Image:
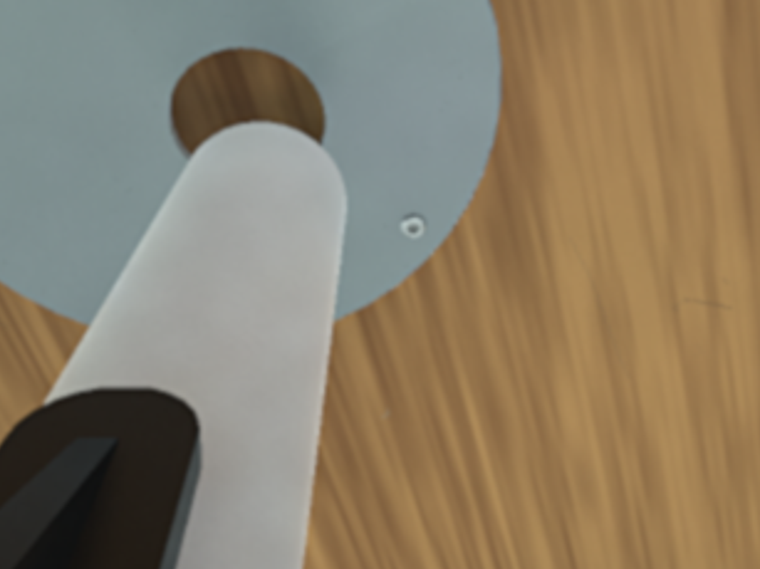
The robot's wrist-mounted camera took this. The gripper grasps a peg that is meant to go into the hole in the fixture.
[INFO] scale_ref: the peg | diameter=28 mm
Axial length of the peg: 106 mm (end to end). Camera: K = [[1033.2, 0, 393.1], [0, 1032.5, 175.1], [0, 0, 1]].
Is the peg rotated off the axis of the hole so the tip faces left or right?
right
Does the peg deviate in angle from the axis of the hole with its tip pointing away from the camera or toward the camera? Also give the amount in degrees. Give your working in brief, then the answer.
If it were straight, the peg would be seen about 32° from end-on
It's seen about 22° from end-on
Its tail end leans 32 - 22 = 10° toward the camera, so its tip points away from the camera
Answer: away, 10 deg
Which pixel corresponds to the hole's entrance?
[247, 120]
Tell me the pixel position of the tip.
[263, 202]
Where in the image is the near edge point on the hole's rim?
[262, 50]
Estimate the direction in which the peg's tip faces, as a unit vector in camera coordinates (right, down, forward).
[0.00, -0.33, 0.95]
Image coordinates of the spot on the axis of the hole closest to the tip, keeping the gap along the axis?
[226, 201]
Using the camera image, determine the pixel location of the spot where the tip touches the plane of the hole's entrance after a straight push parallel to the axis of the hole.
[279, 121]
